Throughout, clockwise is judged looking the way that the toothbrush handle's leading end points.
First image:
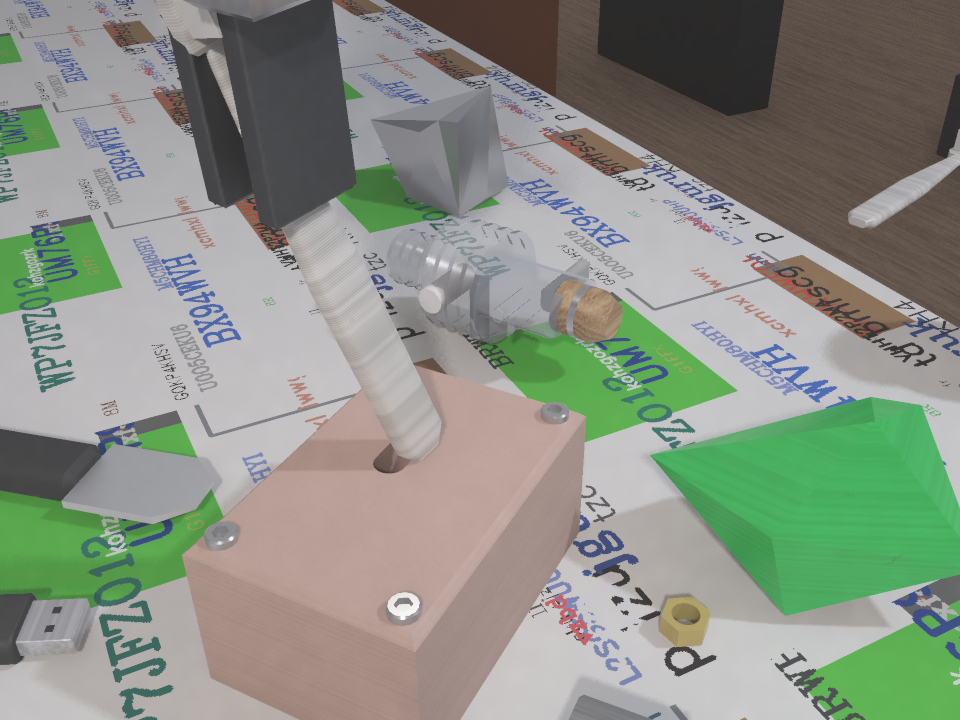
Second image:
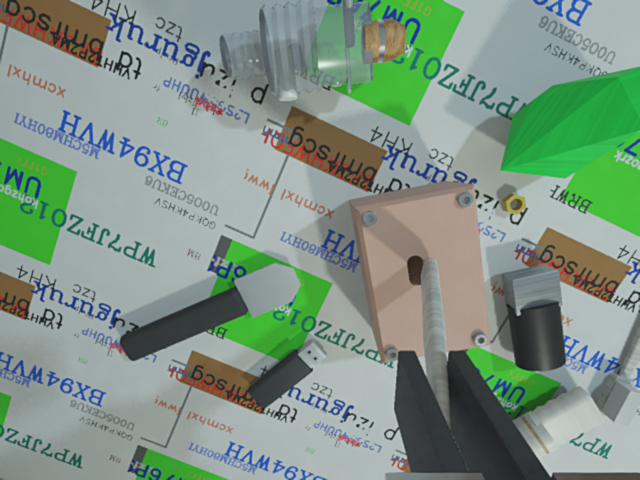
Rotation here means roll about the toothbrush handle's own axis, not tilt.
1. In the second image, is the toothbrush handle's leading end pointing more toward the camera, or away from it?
away
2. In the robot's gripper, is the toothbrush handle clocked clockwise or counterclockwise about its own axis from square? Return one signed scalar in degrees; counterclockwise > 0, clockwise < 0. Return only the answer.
-4
